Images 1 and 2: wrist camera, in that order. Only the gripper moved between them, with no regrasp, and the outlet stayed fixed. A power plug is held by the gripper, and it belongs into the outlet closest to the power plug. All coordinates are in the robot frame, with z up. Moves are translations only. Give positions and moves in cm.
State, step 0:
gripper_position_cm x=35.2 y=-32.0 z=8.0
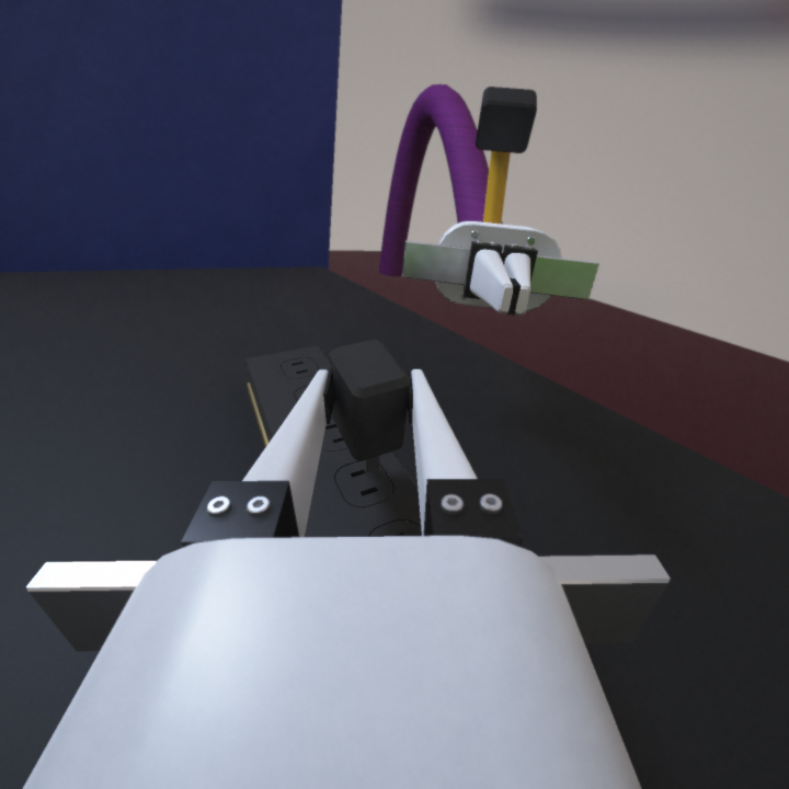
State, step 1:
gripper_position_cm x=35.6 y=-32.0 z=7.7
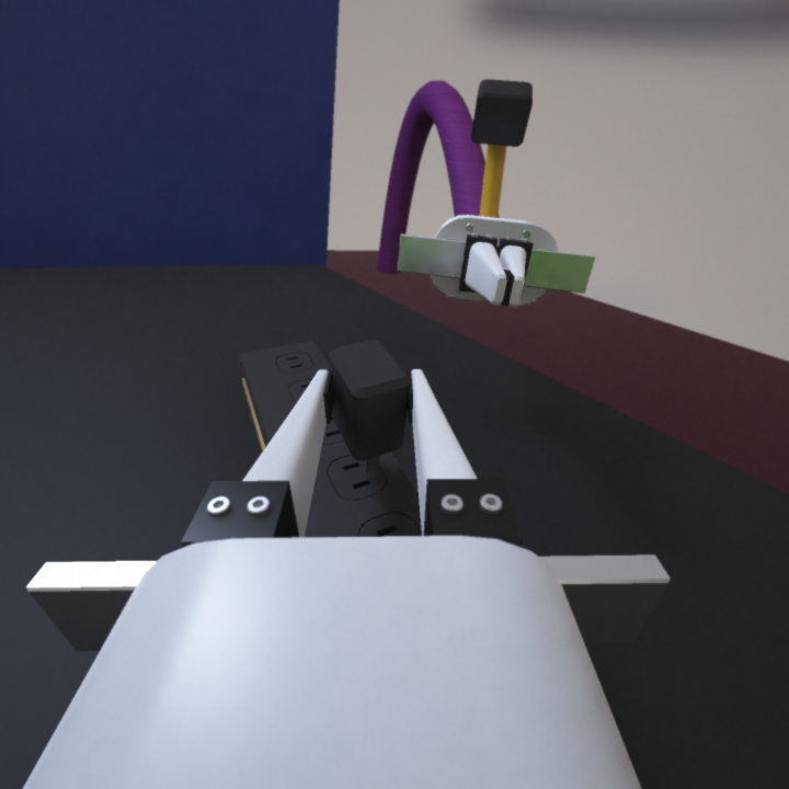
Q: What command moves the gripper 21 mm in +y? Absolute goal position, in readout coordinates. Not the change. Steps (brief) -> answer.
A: Now at x=35.6 y=-32.0 z=7.7
Move by x=0.0 y=2.1 z=0.0
x: 35.6 + 0.0 = 35.6
y: -32.0 + 2.1 = -29.9
z: 7.7 + 0.0 = 7.7
=> x=35.6 y=-29.9 z=7.7
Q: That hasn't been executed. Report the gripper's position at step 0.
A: x=35.2 y=-32.0 z=8.0
